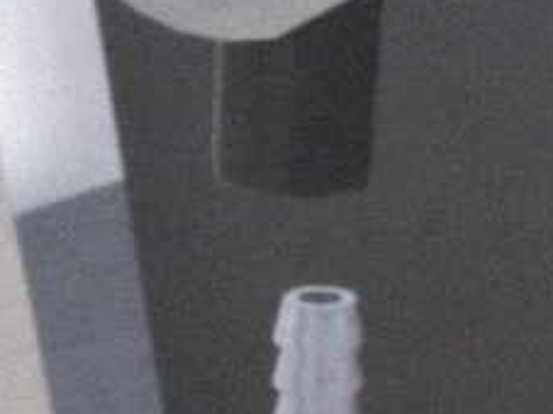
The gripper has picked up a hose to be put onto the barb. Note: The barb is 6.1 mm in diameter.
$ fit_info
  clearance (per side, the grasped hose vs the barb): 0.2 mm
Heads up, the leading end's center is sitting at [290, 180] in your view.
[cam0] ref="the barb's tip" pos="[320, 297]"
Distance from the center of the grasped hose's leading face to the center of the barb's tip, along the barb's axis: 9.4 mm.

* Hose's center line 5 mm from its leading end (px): [295, 95]
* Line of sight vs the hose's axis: 78°
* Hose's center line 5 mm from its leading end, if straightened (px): [291, 95]
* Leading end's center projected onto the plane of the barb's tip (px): [289, 330]
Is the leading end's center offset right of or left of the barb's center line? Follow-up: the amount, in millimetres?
Left, 2 mm
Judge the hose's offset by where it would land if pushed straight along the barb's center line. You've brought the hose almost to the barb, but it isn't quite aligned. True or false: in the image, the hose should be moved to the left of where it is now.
False
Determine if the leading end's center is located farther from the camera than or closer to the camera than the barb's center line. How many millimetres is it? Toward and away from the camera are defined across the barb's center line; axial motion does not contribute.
Closer, 7 mm
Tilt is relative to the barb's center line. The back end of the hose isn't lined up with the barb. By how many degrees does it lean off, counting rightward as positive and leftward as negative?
+3°
